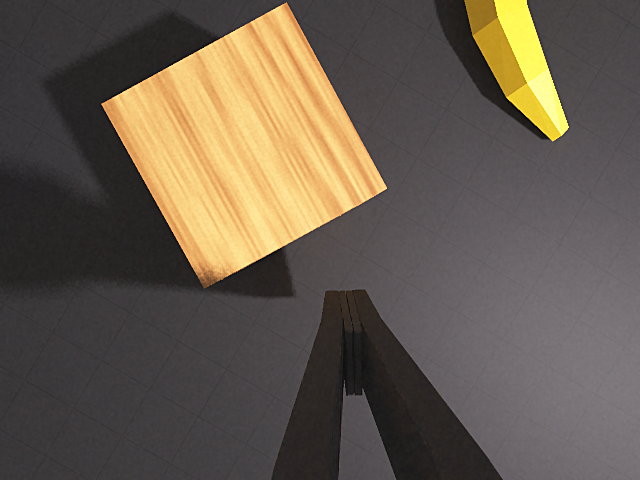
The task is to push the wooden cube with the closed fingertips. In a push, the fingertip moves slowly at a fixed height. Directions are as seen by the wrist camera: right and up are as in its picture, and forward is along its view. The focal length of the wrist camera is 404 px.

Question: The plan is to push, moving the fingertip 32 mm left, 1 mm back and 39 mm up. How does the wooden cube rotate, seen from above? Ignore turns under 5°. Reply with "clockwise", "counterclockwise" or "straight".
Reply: clockwise
